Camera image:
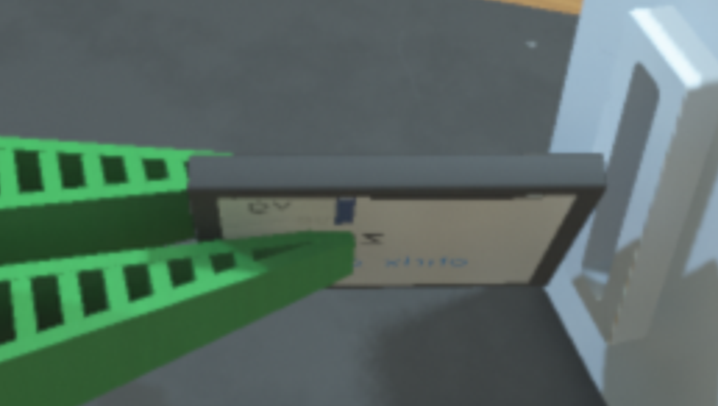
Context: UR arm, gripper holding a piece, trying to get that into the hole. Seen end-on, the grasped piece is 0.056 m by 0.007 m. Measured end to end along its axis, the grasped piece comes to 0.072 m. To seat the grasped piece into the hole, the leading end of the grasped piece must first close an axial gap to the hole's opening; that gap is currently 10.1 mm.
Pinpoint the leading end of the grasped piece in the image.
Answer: (573, 225)
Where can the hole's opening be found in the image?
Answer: (617, 188)
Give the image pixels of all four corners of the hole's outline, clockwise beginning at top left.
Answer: (636, 55), (662, 90), (599, 305), (579, 269)
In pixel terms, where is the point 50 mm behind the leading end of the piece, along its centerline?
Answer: (314, 228)
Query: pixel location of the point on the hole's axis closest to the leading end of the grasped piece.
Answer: (570, 197)
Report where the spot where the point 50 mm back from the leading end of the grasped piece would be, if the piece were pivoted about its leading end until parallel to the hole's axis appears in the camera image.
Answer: (324, 275)
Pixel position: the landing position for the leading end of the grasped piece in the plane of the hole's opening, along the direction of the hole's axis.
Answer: (619, 216)
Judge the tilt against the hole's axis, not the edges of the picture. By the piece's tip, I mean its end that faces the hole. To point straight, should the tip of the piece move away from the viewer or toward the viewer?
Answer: away
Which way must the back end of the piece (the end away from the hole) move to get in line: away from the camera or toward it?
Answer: Toward it
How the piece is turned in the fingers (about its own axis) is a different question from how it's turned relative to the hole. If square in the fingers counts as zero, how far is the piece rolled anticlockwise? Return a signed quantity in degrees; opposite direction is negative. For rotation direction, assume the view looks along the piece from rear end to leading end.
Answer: -22
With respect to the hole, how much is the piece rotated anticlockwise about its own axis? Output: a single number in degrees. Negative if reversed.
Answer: -23
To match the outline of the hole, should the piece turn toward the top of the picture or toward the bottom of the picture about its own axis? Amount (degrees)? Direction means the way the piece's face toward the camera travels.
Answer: up, 23°
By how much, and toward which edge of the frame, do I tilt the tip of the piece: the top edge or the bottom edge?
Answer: 10° toward the top edge
